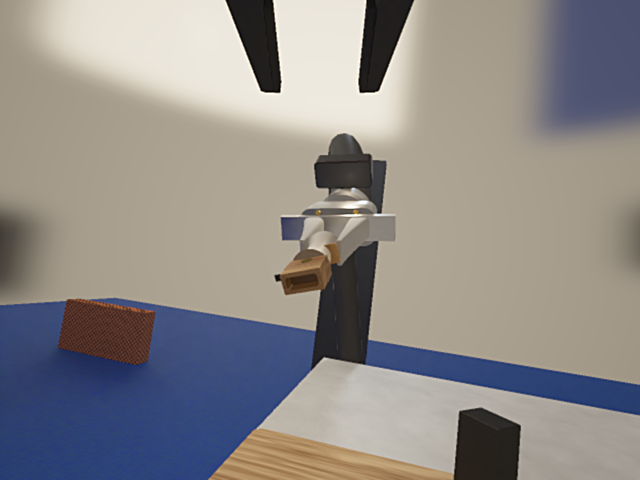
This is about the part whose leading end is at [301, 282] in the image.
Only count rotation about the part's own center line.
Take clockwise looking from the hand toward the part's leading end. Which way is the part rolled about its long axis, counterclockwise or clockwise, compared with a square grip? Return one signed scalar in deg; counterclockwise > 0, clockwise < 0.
-12

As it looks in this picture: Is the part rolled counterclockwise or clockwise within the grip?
Counterclockwise

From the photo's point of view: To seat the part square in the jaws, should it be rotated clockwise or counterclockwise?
Clockwise

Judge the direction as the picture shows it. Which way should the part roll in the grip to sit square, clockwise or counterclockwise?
Clockwise
